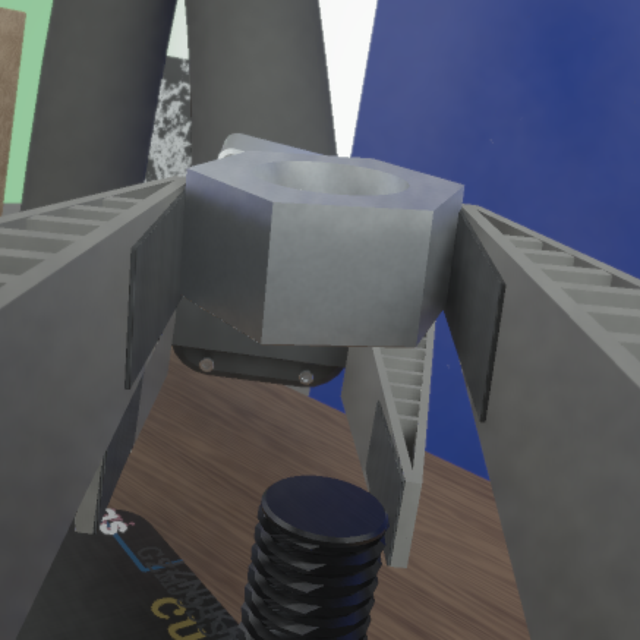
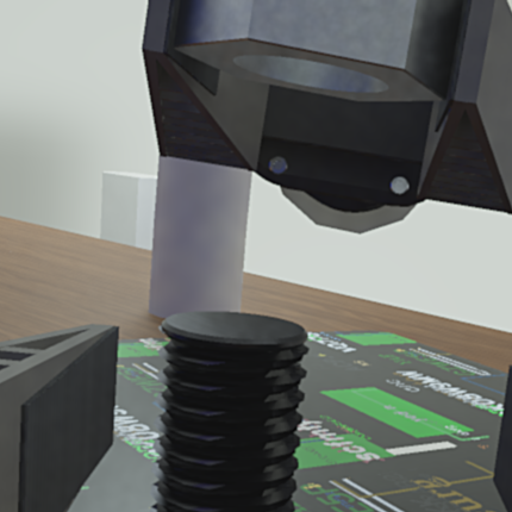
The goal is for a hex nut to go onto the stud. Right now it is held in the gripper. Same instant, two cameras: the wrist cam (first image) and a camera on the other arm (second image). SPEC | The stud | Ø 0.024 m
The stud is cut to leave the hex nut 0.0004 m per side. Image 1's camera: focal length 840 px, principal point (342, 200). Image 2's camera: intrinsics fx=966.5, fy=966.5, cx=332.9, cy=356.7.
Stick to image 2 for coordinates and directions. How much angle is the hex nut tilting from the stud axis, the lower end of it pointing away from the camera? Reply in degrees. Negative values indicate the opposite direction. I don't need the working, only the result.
-4.9
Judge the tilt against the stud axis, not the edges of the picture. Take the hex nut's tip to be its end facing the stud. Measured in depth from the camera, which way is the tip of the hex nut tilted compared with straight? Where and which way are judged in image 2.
Toward the camera
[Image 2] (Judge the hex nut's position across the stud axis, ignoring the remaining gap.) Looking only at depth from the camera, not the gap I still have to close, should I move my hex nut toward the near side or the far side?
Toward the near side.
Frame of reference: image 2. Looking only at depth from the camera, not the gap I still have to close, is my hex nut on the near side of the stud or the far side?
It's on the far side.
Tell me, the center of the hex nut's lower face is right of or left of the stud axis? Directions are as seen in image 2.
Right
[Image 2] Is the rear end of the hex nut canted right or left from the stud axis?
Right
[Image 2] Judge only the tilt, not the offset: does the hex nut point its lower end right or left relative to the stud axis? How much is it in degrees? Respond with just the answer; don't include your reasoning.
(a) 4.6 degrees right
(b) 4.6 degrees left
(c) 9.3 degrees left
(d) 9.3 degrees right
b
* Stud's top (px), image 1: (325, 504)
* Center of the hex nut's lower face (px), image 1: (318, 299)
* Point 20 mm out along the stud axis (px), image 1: (344, 398)
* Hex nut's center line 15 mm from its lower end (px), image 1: (327, 210)
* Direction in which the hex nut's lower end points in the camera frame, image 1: [-0.10, 0.97, 0.22]
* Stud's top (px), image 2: (235, 324)
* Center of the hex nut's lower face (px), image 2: (311, 74)
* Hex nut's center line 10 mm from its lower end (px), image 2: (321, 10)
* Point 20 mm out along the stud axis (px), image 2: (244, 196)
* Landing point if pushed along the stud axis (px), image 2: (290, 318)
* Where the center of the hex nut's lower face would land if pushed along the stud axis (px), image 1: (279, 524)
